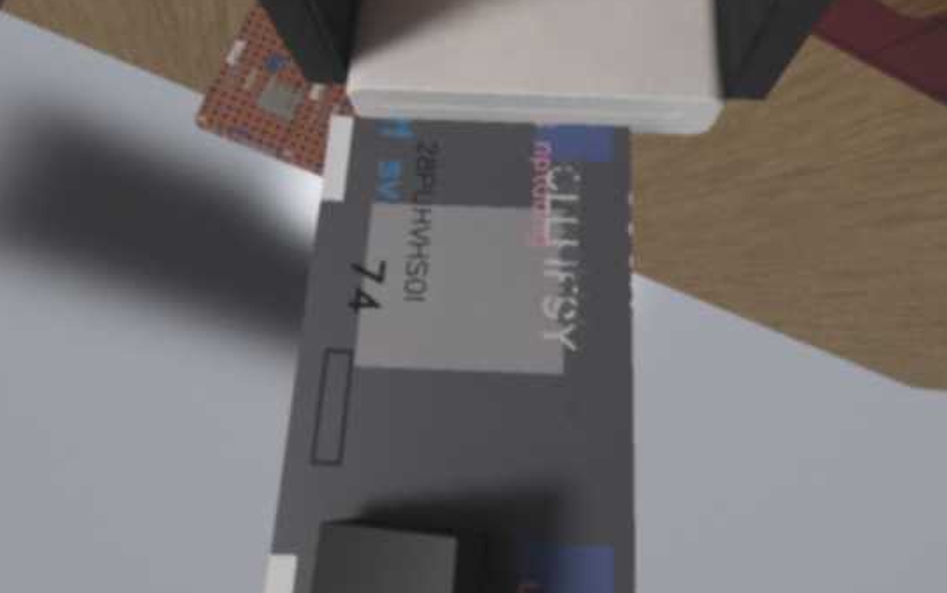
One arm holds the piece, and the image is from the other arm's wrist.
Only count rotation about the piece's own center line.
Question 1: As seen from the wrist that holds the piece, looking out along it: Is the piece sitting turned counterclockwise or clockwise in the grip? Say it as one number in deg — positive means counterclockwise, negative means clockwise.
-28
